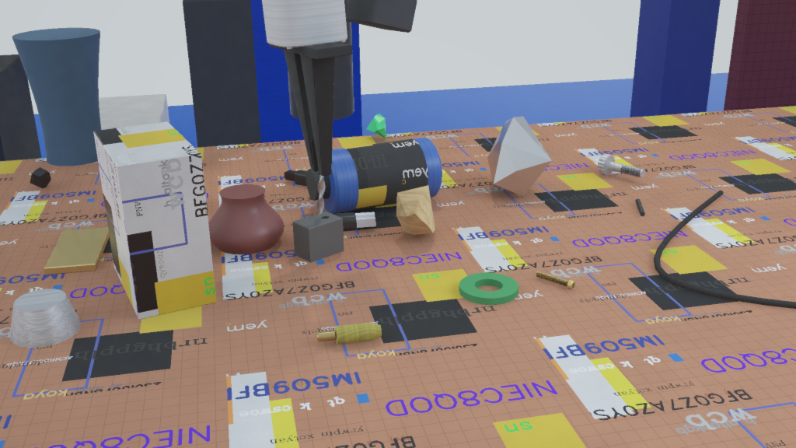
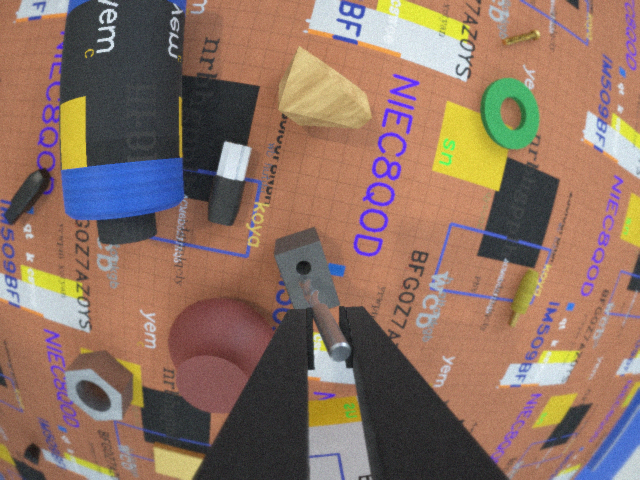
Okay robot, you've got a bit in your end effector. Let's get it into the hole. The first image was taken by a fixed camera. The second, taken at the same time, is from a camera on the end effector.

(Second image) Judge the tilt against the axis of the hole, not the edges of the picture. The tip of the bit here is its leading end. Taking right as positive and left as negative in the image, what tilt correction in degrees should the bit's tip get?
6°
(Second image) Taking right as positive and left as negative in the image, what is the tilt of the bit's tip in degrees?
-6°
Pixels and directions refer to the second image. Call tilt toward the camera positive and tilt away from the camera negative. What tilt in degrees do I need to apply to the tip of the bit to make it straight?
+3°
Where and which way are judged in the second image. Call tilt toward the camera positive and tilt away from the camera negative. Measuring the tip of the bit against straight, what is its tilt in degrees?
-3°
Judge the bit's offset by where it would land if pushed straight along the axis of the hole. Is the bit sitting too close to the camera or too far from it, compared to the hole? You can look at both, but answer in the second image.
Too far
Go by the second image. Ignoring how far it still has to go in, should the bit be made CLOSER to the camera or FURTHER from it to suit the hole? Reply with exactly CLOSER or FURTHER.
CLOSER
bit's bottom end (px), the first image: (320, 214)
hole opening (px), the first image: (324, 217)
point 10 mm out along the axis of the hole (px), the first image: (324, 204)
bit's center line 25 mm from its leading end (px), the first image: (321, 182)
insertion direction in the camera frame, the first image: [0.01, 0.93, 0.37]
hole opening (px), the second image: (303, 268)
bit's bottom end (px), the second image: (304, 278)
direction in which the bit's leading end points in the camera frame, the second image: [-0.17, -0.20, 0.97]
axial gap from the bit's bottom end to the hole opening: 2.7 mm
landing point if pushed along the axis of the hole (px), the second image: (303, 276)
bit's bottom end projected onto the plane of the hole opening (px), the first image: (320, 218)
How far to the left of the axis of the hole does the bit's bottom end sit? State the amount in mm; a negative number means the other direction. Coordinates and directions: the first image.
3.3
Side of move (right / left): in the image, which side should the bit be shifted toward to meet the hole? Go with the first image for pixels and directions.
Right
